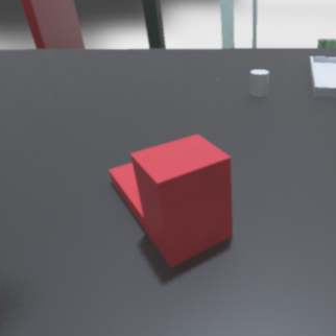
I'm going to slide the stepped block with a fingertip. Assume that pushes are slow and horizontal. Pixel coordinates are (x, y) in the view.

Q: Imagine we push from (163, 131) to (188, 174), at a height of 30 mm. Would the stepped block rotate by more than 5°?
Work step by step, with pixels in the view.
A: In the view, it goes mostly down.
The center of mass is at (175, 194). Projected to the push's height, it's at (172, 175).
The push's line passes right of the center of mass.
Pushing down, right of the center of mass, turns it clockwise.
Answer: Yes
